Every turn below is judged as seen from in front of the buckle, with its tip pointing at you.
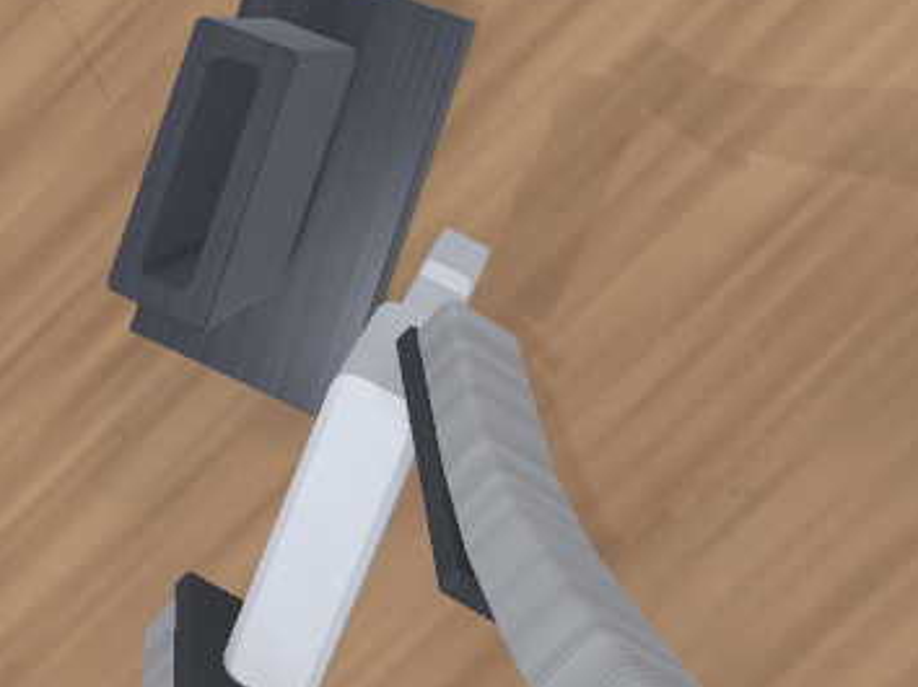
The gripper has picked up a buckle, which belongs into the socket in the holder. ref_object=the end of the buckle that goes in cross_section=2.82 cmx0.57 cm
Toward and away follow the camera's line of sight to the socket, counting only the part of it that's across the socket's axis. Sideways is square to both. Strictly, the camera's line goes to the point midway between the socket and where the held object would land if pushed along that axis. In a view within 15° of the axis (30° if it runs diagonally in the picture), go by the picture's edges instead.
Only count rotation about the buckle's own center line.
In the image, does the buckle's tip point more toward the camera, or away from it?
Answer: Away
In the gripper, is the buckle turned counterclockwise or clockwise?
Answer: Clockwise
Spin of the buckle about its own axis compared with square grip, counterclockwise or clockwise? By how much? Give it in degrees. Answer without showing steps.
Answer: Clockwise, 18°
